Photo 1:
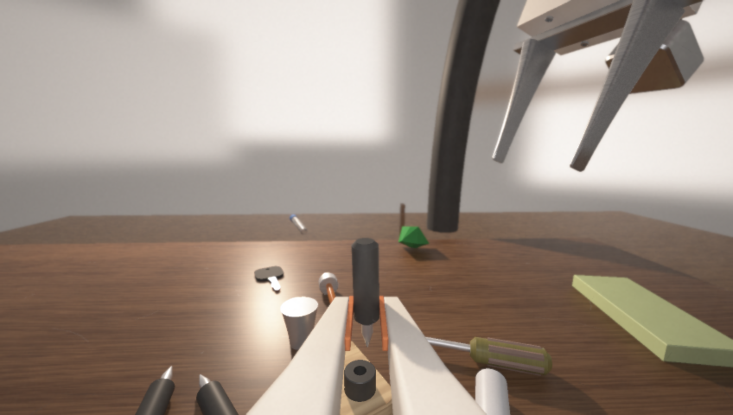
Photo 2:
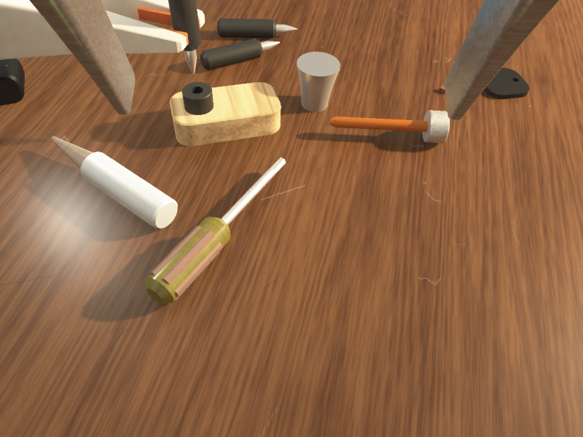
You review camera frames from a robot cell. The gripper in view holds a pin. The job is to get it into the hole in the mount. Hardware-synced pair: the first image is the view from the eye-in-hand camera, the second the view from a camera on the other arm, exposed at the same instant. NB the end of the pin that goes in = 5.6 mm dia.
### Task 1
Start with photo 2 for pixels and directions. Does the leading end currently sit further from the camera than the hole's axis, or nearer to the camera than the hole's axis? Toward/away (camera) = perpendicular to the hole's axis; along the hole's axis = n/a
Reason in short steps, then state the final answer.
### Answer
Photo 2: leading end at [193, 73], hole at [197, 90]
Photo 1: leading end at [367, 346], hole at [360, 370]
Let g be the gap along the axis, d the offset away from photo 2's camera, and s the offset to the right in photo 2
s ≈ -0.7 mm
In photo 2 it looks 7.9 mm out along the axis: 0.82 g + 0.58 d = 7.9
In photo 1 it looks 3.7 mm across the axis (right is positive): -0.9 d - 0.43 s = 3.7
Solving: g = 12.3 mm, d = -3.8 mm
=> Nearer

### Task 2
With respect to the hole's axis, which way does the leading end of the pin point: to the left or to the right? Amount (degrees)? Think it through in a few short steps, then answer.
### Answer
Leading end at [193, 73]
30 mm back along its center line: [184, 14]
If it were straight, that would be at [186, 16]
The difference has a component of 2.0 px to the left
At about 2.25 px/mm, that's 2.0 / 2.25 = 0.9 mm
Its top leans asin(0.9 / 30) = 2° that way, so its leading end points to the right
=> 2° right
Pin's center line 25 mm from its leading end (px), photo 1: [366, 300]
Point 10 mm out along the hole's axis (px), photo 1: [359, 352]
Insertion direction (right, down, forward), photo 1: [0.00, 0.98, 0.20]
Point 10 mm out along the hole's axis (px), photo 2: [195, 73]
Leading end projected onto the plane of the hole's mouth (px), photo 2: [196, 94]
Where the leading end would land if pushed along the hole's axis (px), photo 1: [367, 368]

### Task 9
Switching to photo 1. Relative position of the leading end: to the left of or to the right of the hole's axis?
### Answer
Right
